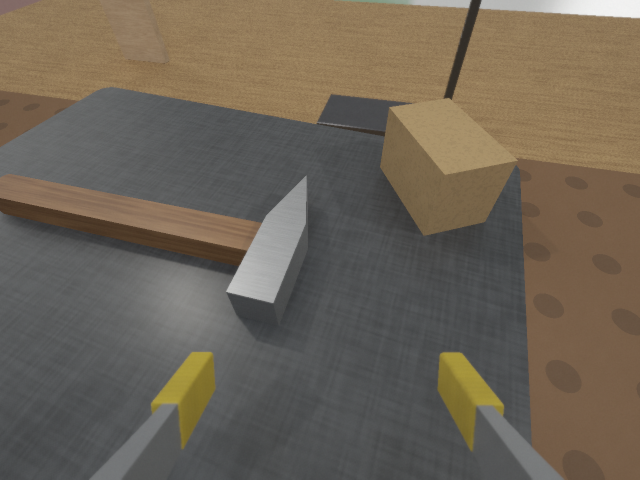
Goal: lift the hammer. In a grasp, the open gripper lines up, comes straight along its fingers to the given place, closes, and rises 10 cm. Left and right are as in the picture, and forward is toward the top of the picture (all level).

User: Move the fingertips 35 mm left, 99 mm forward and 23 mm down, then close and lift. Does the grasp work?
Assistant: No.

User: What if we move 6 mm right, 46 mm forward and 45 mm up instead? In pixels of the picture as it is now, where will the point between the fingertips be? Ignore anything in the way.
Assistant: (340, 215)

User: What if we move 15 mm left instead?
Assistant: (290, 371)

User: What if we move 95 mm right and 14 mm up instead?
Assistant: (579, 357)

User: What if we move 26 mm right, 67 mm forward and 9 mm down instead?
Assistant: (370, 255)
